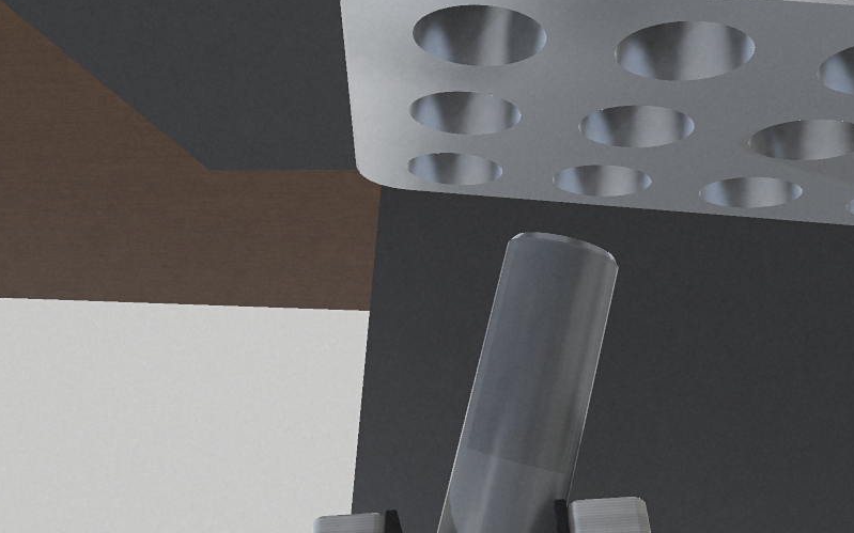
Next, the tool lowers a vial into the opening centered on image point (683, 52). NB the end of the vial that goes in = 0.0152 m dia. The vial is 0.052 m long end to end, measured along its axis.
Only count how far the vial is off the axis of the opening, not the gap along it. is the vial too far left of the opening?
yes
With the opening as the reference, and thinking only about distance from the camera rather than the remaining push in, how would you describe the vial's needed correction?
Closer to the camera
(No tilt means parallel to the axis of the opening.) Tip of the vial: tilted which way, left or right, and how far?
10° to the right
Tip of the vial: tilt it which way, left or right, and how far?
10° to the left
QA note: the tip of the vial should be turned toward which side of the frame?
Left
